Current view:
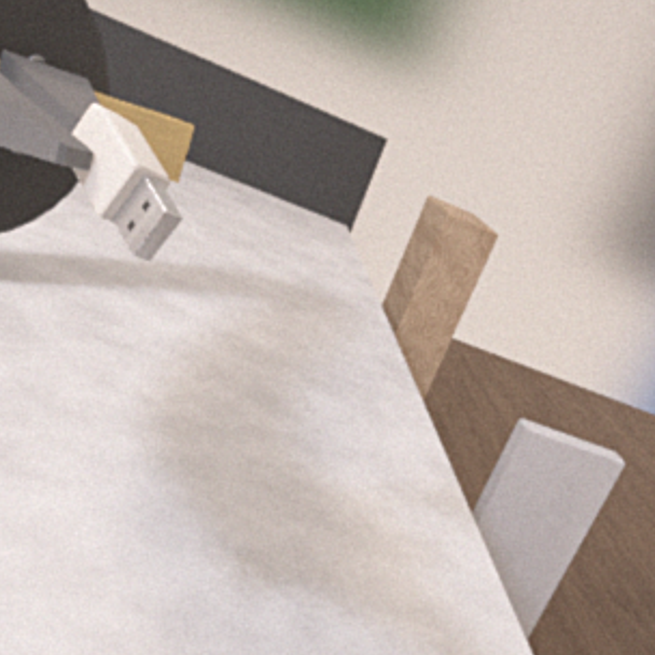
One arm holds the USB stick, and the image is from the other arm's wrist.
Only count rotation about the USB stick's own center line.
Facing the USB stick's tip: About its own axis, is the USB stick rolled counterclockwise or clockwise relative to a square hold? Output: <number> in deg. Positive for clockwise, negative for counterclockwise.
9
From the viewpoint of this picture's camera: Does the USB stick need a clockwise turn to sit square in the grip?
no
